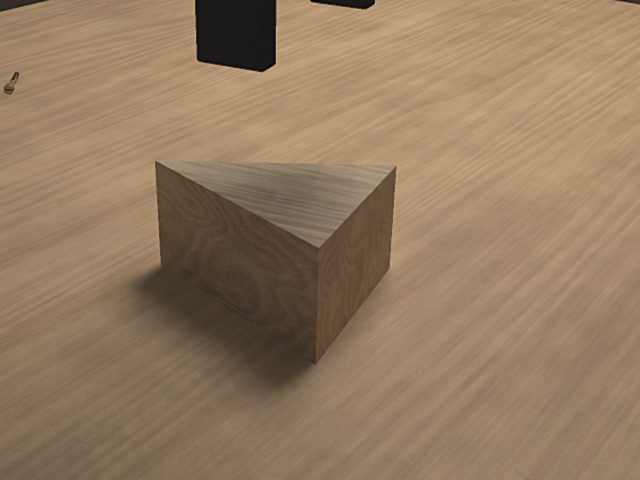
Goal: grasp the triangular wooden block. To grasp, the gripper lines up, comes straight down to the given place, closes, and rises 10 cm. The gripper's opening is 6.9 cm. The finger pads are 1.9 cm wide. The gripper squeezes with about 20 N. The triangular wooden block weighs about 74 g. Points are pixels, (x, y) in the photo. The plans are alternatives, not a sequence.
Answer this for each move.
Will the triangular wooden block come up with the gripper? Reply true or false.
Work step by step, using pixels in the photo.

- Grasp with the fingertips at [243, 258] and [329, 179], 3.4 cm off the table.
Way in: clear.
The fingers overlap it by 0.9 cm from their tips.
Width at the pads: 5.6 cm
Once gripped, the pads press on it about 25° from head-on.
Weight: about 74 g
Center of mass: [287, 243], 0.2 cm horizontally from the middle of where it's gripped
The pads can hold that.
Answer: true

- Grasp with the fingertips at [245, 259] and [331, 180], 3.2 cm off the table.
Way in: clear.
The fingers overlap it by 1.1 cm from their tips.
Width at the pads: 5.6 cm
Once gripped, the pads press on it about 25° from head-on.
Weight: about 74 g
Center of mass: [287, 243], 0.2 cm horizontally from the middle of where it's gripped
The pads can hold that.
Answer: true
